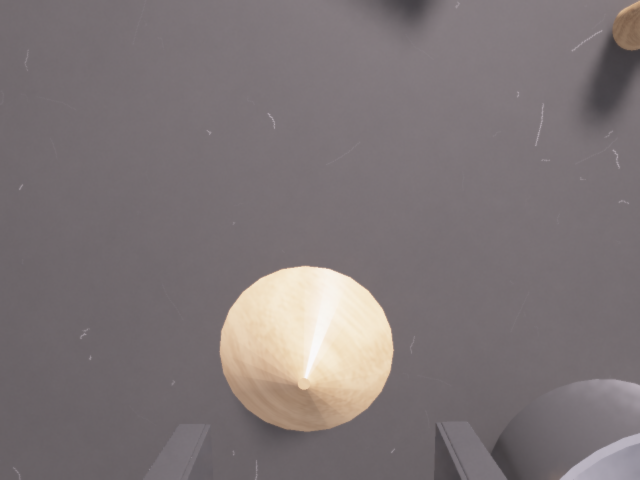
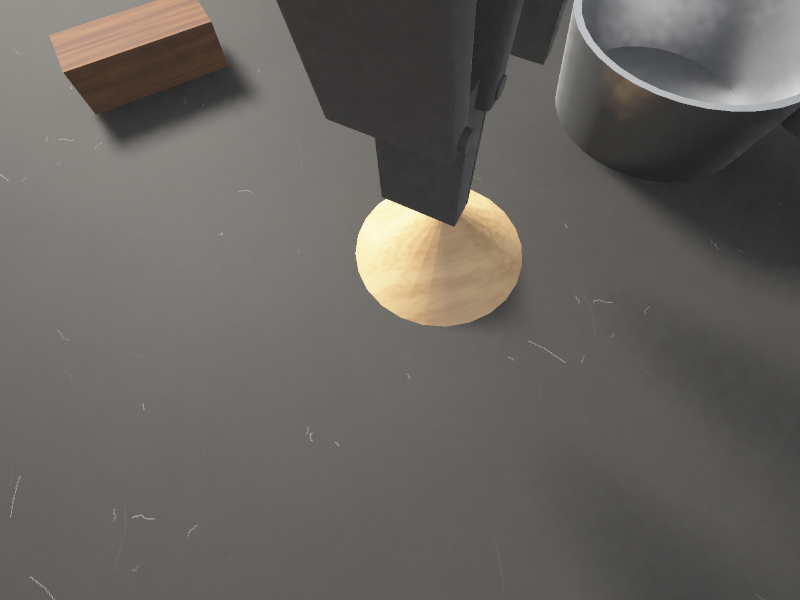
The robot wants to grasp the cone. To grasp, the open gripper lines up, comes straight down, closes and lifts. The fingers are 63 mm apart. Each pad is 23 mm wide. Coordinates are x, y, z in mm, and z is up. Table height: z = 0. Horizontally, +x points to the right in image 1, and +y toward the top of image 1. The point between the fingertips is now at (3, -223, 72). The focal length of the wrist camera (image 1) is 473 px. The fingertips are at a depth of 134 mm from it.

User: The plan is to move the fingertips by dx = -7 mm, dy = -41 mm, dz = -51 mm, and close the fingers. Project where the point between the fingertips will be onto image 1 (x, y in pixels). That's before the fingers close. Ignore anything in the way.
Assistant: (304, 475)

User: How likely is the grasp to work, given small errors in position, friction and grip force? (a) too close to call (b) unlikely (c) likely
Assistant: b
